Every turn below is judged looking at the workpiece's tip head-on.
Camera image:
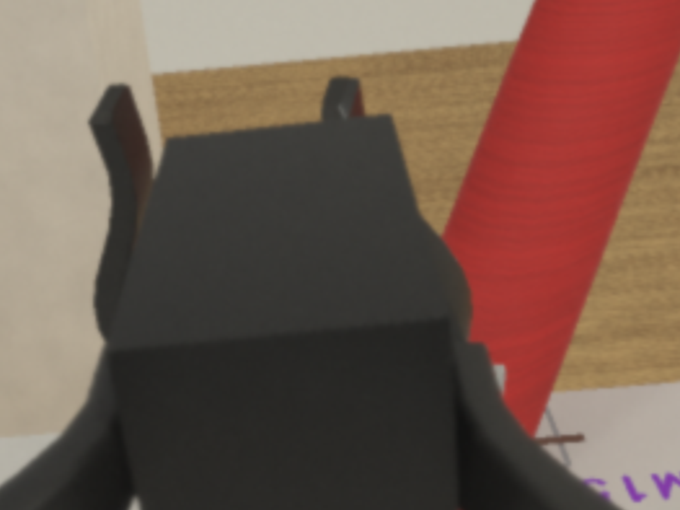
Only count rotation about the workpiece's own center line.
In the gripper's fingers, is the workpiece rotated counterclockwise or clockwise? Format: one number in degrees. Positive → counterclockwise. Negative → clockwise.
-6
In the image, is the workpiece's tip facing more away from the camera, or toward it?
away
